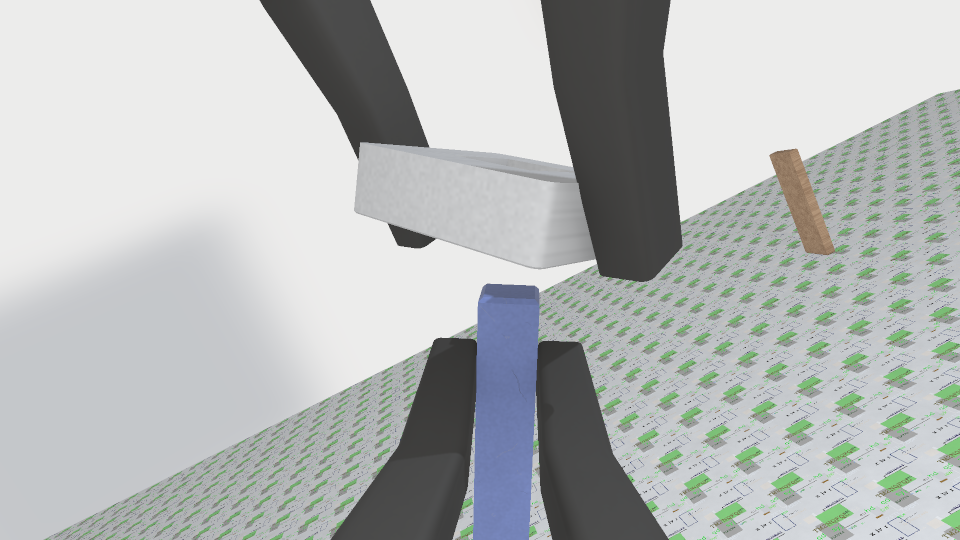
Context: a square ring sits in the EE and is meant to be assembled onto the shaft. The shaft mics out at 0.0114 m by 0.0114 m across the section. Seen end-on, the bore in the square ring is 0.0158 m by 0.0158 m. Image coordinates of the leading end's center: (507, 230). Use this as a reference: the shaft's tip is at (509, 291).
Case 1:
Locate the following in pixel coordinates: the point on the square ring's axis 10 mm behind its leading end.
(516, 173)
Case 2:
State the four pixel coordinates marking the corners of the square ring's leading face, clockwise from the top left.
(349, 211), (489, 206), (655, 249), (537, 271)
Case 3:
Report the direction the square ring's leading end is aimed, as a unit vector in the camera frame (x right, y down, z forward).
[-0.14, 0.96, 0.24]
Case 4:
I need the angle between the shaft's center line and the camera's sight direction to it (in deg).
74°
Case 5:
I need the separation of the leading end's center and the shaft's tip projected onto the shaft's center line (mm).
13.2 mm
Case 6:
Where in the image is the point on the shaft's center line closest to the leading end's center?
(512, 223)
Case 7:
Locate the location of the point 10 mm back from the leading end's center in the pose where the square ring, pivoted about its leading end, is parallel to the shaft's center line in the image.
(509, 172)
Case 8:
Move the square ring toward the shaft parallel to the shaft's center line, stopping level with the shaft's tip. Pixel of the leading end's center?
(505, 303)
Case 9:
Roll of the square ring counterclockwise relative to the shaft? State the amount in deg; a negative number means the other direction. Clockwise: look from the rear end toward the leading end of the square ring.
-34
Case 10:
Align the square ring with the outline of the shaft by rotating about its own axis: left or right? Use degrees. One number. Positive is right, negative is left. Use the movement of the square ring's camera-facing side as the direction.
34
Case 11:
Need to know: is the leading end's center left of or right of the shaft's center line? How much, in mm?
Left, 0.8 mm
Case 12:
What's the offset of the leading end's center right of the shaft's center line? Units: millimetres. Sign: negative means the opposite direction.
-0.8
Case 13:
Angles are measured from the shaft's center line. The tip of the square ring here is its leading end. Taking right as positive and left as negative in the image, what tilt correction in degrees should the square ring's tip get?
7°
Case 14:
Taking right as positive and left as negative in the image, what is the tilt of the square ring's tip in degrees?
-7°
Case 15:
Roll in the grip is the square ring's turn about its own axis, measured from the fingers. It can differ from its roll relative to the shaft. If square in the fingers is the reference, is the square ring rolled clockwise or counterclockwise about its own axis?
Counterclockwise
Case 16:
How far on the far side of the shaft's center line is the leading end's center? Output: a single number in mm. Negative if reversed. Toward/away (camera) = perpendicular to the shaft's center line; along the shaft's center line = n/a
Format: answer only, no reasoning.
-8.3
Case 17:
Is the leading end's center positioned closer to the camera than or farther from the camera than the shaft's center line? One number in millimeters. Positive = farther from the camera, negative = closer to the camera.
-8.3
